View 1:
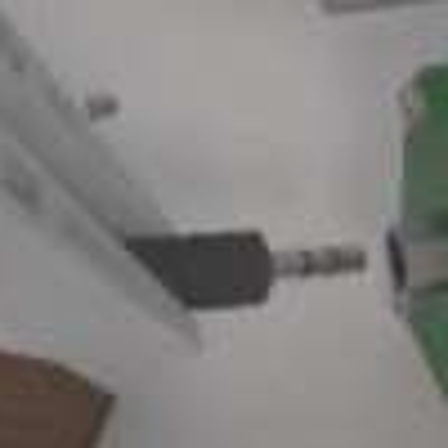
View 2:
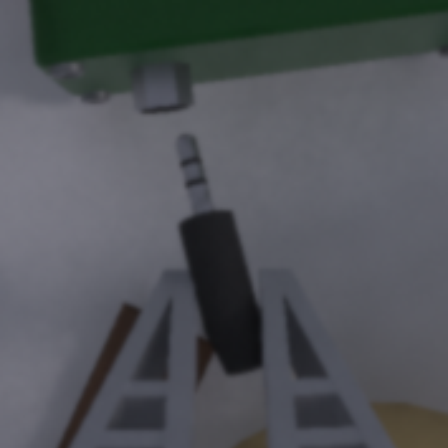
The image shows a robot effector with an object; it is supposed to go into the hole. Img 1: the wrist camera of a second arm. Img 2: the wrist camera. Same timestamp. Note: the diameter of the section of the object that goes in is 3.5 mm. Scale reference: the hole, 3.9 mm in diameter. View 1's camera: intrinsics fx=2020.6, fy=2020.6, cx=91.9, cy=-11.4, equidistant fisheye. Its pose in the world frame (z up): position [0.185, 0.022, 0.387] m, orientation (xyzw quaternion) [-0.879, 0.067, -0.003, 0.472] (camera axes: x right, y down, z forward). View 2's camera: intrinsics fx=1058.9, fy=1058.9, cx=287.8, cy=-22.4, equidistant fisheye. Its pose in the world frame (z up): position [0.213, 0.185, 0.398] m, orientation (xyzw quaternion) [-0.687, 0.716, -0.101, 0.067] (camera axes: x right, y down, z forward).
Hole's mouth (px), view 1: (397, 261)
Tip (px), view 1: (362, 258)
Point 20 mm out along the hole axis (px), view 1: (235, 294)
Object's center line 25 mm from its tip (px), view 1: (167, 275)
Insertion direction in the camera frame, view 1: [0.98, -0.17, 0.15]
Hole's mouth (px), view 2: (164, 109)
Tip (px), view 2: (184, 137)
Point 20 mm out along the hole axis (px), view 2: (180, 230)
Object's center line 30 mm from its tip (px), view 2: (231, 318)
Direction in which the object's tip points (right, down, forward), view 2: [-0.26, -0.85, 0.45]
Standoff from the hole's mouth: 5.4 mm
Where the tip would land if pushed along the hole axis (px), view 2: (180, 103)
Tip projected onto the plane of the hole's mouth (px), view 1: (406, 249)
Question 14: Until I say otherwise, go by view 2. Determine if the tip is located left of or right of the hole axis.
Right
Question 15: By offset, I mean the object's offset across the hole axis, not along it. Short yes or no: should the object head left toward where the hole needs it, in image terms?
Yes
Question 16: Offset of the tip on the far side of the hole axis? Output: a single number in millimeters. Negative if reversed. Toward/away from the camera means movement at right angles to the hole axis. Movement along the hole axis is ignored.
-4.4
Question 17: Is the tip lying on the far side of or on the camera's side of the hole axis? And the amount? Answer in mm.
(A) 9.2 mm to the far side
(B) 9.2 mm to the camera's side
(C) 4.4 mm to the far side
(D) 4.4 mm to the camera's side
D
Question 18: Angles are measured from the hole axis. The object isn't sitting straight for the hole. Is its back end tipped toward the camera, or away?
Toward
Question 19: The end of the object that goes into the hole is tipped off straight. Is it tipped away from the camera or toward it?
away
